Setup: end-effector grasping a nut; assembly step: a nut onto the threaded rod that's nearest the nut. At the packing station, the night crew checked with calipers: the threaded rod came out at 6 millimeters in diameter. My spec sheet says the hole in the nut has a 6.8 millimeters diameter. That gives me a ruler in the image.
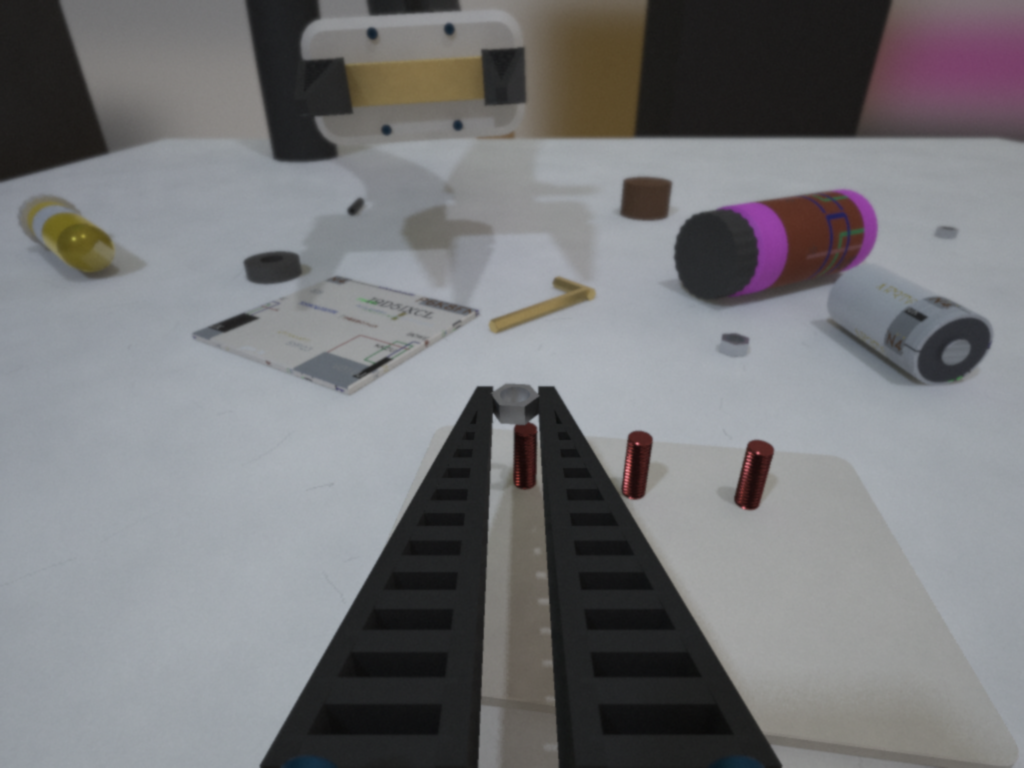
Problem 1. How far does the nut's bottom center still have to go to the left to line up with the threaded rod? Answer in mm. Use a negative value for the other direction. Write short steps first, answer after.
Bottom at (515, 413), threaded rod at (525, 428)
Gap along the axis ≈ 5.5 mm
Pushed straight on, it lands at (515, 433)
Its miss has a component of 10.2 px to the left
Scale that way ≈ 4.23 px/mm
Offset = 10.2 / 4.23 = 2.4 mm
So: -2.4
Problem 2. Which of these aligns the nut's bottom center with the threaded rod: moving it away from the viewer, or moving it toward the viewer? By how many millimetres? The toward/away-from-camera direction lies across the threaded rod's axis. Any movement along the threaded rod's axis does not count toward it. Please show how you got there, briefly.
Bottom at (515, 413), threaded rod at (525, 428)
Gap along the axis ≈ 5.5 mm
Pushed straight on, it lands at (515, 433)
Its miss has a component of 5.3 px toward the viewer
Scale that way ≈ 2.41 px/mm
Offset = 5.3 / 2.41 = 2.2 mm
So: Away, 2.2 mm
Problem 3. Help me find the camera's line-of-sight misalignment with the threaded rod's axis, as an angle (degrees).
56°
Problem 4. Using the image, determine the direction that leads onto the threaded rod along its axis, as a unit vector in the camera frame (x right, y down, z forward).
[0.00, 0.87, 0.50]
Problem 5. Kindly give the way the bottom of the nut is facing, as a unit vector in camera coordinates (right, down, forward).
[0.02, 0.87, 0.50]
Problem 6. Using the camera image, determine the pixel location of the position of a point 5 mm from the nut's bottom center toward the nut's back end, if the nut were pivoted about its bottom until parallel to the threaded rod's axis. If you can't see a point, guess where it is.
(515, 394)
